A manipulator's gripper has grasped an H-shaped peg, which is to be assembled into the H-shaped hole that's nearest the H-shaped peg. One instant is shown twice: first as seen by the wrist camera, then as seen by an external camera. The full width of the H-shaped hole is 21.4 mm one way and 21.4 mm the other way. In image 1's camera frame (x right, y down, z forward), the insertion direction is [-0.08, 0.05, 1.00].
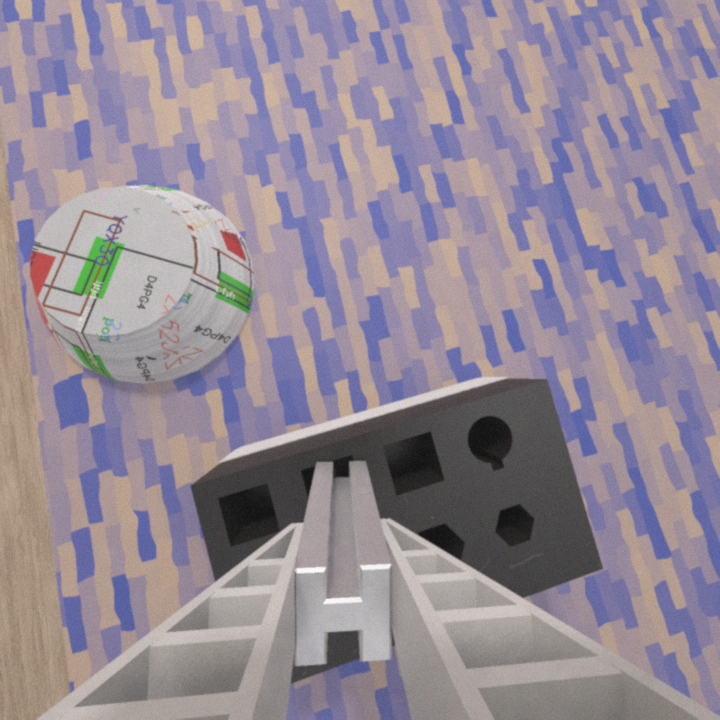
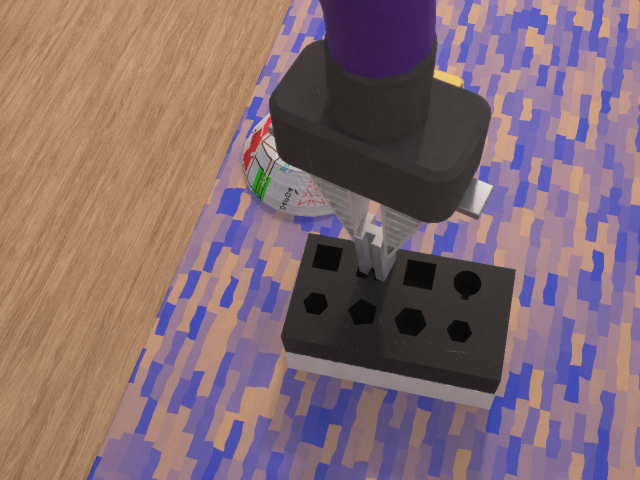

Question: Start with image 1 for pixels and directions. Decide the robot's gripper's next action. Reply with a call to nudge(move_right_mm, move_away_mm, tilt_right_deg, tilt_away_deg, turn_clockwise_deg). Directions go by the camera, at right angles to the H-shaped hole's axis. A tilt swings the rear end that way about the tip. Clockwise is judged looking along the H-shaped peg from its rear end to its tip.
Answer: nudge(-3.1, 1.3, 1, -4, -15)

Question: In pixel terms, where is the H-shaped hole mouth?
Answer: (333, 488)

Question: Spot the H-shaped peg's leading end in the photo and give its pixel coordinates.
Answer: (341, 485)

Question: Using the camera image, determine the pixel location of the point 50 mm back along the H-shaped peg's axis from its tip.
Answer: (342, 572)

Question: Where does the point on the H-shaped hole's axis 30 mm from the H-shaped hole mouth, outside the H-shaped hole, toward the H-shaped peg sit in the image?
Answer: (333, 523)

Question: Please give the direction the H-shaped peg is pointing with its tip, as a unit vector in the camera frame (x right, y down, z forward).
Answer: [-0.07, -0.01, 1.00]

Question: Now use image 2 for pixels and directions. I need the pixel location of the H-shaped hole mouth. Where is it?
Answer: (373, 266)

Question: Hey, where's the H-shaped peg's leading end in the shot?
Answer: (377, 265)

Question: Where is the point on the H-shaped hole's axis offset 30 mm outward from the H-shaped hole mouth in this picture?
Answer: (372, 247)

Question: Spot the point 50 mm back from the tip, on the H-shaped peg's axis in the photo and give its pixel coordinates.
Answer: (374, 237)

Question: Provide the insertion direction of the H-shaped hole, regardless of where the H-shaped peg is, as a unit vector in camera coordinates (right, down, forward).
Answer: [0.07, 0.46, 0.89]

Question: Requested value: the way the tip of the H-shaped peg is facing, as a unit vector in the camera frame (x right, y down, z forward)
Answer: [0.12, 0.41, 0.90]

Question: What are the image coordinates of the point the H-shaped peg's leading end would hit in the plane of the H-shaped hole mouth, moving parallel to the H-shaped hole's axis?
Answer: (377, 266)

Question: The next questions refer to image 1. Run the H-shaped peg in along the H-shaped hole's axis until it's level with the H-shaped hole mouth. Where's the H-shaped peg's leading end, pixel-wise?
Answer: (341, 484)
